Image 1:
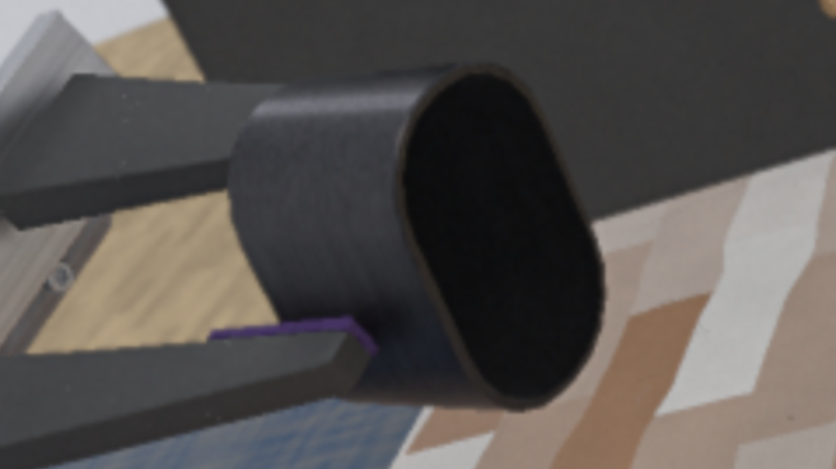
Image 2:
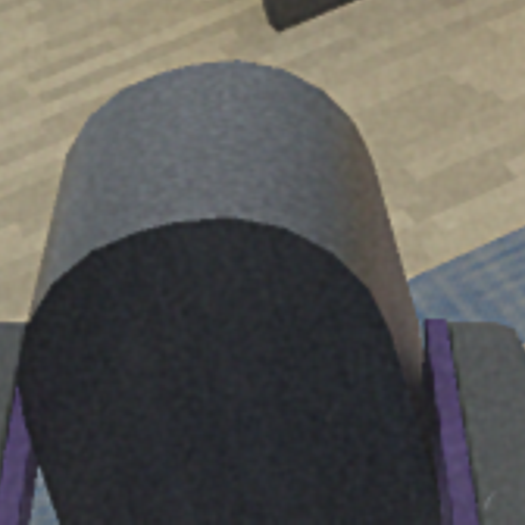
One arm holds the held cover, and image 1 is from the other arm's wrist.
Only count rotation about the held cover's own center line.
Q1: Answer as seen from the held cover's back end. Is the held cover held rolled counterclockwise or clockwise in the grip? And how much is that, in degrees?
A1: counterclockwise, 15°
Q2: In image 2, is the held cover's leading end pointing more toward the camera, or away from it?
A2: away
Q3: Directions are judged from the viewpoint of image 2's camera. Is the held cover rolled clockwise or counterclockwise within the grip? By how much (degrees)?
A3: counterclockwise, 15°
